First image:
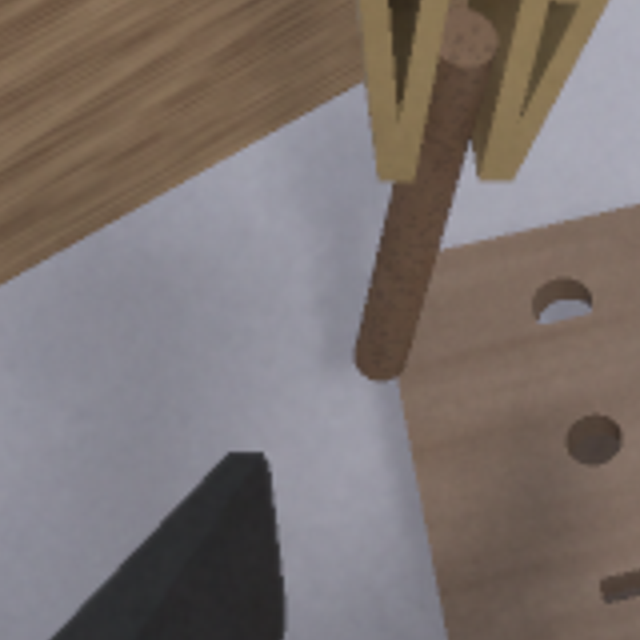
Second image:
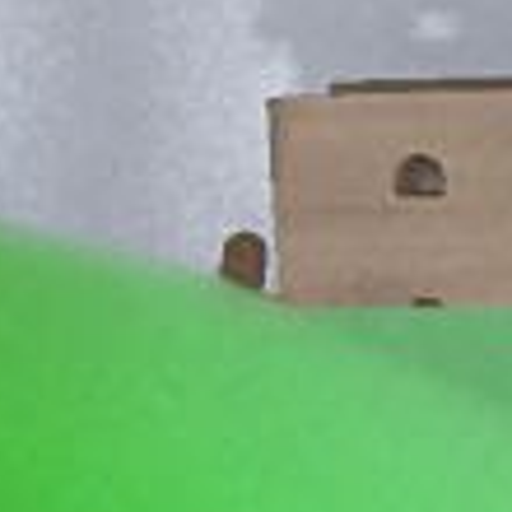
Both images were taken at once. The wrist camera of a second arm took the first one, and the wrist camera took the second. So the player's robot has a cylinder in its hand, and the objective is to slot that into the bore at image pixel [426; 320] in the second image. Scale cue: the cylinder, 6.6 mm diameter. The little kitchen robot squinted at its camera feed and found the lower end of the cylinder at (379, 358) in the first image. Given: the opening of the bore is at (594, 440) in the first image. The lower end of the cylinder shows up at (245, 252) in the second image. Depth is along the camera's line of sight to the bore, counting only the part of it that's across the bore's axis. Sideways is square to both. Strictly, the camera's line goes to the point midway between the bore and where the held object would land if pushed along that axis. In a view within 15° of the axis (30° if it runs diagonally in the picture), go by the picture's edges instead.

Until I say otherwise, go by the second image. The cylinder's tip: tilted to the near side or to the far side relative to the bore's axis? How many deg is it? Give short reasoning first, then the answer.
Tip at (245, 252)
10 mm back along its center line: (242, 272)
If it were straight, that would be at (219, 265)
The difference has a component of 13.6 px to the near side
At about 6.51 px/mm, that's 13.6 / 6.51 = 2.1 mm
Its rear end leans asin(2.1 / 10) = 12° that way, so its tip points to the far side
=> far side, 12°
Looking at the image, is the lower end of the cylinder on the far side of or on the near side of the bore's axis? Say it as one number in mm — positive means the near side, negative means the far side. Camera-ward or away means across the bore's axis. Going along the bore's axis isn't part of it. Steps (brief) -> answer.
The second image: tip at (245, 252), bore at (426, 320)
The first image: tip at (379, 358), bore at (594, 440)
Let g be the gap along the axis, d the offset away from the second image's camera, and s the offset downward in the second image
s ≈ -22.4 mm
In the second image it looks 14.4 mm out along the axis: 0.34 g + 0.93 d + 0.12 s = 14.4
In the first image it looks 16.9 mm out along the axis: 0.47 g - 0.42 d - 0.78 s = 16.9
Solving: g = 11.5 mm, d = 14.2 mm
=> -14.2
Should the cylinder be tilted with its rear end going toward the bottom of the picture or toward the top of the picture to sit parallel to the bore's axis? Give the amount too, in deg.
up, 15°
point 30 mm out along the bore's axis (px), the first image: (562, 322)
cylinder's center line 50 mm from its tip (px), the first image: (434, 148)
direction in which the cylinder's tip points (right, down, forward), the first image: [-0.29, 0.39, 0.88]
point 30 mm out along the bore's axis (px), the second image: (366, 368)
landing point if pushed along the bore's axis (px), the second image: (273, 239)
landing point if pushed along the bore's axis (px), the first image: (399, 400)
